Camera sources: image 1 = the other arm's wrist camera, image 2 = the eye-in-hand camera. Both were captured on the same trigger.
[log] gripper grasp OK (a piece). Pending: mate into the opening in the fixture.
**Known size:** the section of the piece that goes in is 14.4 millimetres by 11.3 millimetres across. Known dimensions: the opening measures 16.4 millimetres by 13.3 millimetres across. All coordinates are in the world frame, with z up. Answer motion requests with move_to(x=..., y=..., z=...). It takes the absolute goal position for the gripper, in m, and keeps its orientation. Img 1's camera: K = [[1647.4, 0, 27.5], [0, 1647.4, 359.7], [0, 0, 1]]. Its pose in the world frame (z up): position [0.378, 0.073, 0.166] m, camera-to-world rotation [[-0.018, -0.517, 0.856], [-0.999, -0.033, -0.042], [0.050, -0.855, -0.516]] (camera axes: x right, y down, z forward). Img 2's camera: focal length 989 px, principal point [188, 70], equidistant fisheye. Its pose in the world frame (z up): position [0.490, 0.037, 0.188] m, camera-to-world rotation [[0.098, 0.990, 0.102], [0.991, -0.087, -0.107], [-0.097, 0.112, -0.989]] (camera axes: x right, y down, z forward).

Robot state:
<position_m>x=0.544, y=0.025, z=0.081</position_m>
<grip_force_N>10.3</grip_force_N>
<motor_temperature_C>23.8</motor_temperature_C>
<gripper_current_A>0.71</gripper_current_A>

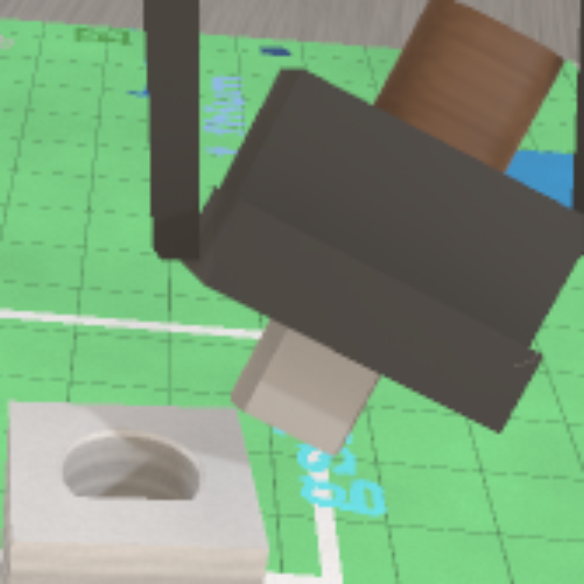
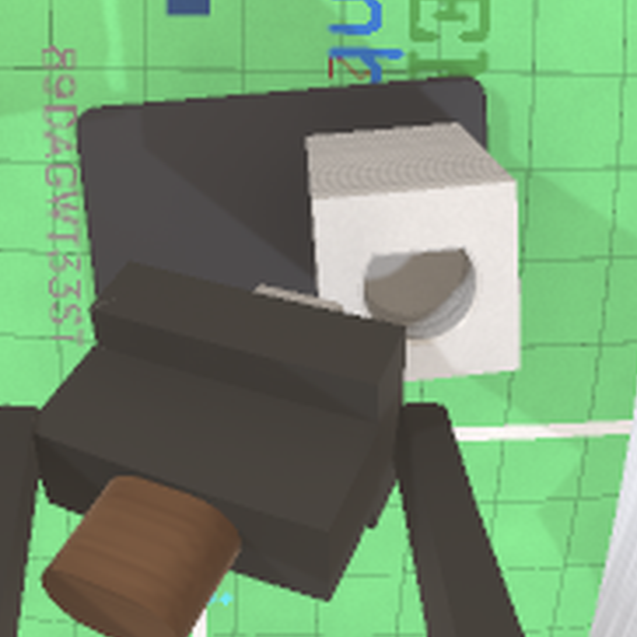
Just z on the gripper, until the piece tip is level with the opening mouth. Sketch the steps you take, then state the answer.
Now at x=0.544, y=0.025, z=0.081
Move by x=0.000, y=0.000, z=-0.007
x: 0.544 + 0.000 = 0.544
y: 0.025 + 0.000 = 0.025
z: 0.081 - 0.007 = 0.074
Answer: move_to(x=0.544, y=0.025, z=0.074)
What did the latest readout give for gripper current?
0.71 A
